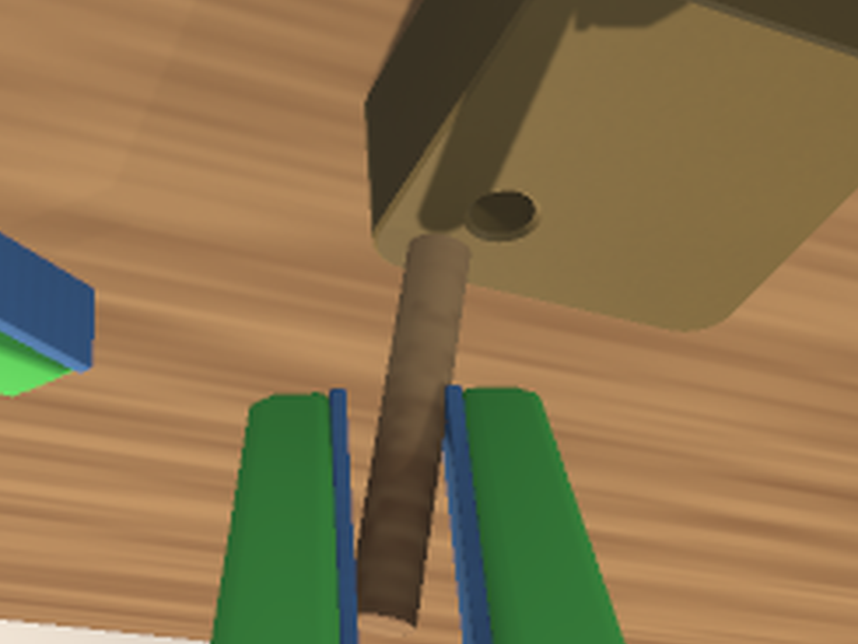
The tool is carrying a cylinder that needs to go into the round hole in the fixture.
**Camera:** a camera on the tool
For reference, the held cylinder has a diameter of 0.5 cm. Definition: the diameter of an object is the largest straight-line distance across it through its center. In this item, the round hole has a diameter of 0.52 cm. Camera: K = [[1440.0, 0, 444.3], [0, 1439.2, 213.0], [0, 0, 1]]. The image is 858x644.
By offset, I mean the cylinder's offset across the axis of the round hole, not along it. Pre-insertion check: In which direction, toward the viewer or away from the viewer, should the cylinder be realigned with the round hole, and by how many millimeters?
Toward the viewer, 0.9 mm
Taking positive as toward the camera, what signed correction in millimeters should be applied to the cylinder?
+0.9 mm
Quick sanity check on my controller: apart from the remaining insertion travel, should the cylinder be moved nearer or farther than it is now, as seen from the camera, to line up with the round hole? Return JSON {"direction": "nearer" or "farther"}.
{"direction": "nearer"}
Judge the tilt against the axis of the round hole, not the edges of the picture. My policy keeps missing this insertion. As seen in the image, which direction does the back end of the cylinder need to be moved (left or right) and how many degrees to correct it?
Right, 12.9 degrees
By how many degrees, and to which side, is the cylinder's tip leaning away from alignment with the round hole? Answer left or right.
12.9 degrees, right
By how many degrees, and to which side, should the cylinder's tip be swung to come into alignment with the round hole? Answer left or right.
12.9 degrees, left
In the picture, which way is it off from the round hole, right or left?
left
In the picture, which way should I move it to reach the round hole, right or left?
right
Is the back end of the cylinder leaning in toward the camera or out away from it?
away
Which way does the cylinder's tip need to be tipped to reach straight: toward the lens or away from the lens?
Away from the lens, by 7.9°.
